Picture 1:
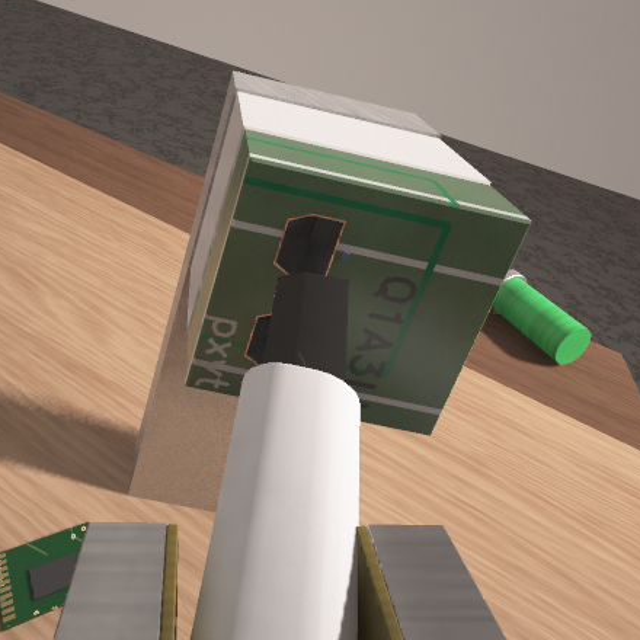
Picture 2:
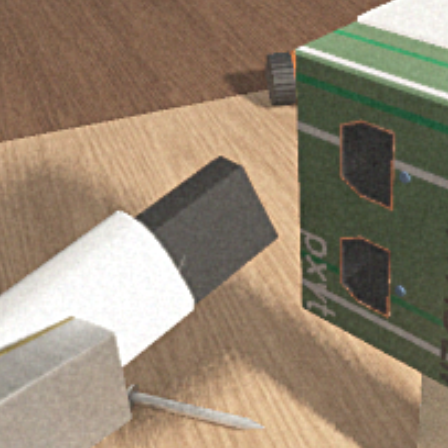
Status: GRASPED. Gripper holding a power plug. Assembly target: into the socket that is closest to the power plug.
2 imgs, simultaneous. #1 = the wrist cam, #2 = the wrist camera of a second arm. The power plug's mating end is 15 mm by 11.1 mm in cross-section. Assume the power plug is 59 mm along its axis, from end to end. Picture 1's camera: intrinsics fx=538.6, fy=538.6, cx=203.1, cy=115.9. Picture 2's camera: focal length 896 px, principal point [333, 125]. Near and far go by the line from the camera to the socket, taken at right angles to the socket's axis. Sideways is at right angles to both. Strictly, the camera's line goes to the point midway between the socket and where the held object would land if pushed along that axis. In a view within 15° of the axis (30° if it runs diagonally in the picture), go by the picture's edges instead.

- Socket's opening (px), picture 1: [307, 247]
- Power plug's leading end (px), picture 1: [309, 303]
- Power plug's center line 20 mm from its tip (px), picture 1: [296, 420]
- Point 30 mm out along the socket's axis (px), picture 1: [338, 345]
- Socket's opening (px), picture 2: [366, 161]
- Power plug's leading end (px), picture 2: [243, 192]
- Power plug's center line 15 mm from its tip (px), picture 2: [170, 248]
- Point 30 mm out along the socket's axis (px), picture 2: [250, 235]
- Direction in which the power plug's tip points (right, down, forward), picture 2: [0.73, -0.56, 0.40]
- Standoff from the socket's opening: 26 mm
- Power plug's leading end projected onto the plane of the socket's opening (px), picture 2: [343, 133]
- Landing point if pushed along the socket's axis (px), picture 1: [288, 226]

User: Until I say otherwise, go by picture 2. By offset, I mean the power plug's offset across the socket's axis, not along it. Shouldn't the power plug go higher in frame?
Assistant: No

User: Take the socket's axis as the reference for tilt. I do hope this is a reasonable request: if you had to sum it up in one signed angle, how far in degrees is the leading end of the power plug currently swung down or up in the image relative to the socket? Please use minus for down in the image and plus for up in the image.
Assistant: +6°

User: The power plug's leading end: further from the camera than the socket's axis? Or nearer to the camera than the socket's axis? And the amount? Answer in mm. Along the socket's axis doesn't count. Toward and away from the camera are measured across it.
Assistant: 1 mm further

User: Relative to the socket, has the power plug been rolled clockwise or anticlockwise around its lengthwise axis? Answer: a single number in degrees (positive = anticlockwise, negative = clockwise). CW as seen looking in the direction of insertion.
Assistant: 12

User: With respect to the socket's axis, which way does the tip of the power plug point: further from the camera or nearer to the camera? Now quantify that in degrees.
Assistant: 19 degrees nearer

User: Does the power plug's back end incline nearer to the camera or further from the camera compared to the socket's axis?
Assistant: Further
